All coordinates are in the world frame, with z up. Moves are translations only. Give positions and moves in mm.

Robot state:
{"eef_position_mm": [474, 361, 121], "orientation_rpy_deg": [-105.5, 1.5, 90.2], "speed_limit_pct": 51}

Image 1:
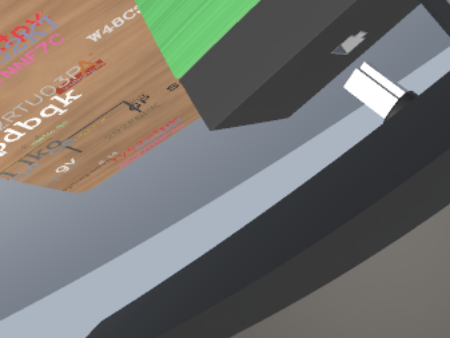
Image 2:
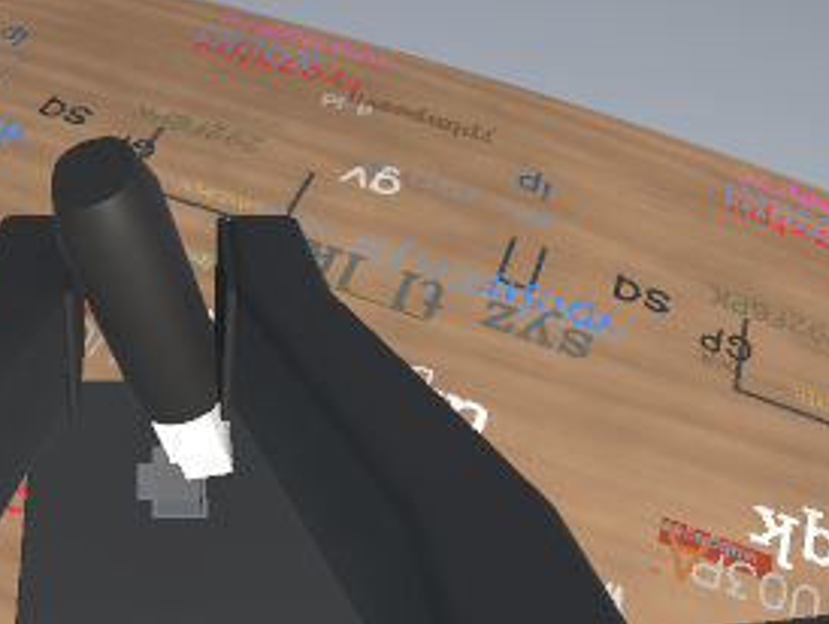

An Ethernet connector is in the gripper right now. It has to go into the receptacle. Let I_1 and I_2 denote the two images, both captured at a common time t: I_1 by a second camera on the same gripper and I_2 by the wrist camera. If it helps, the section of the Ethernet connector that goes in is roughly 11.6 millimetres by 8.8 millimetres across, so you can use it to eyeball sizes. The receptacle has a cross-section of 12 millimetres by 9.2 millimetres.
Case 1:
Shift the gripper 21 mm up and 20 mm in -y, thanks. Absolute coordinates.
[474, 341, 142]
